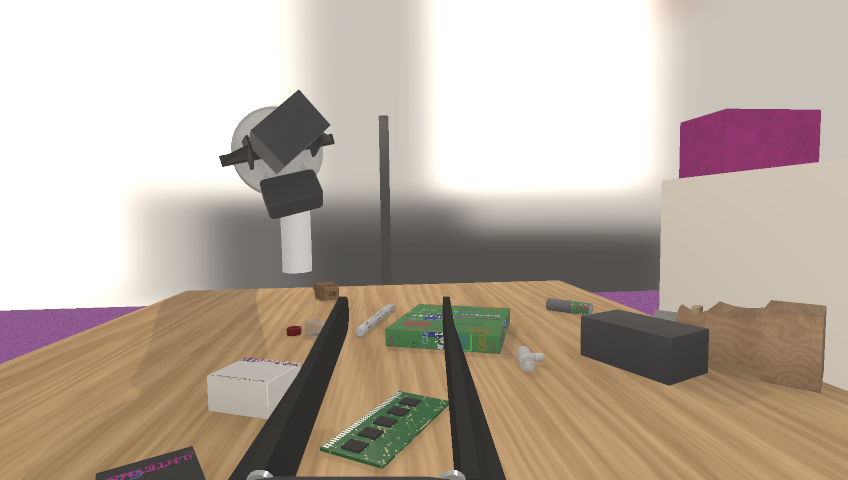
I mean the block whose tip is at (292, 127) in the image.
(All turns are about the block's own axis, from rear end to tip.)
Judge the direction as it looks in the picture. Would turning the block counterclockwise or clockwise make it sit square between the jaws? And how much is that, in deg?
Clockwise, 29 degrees
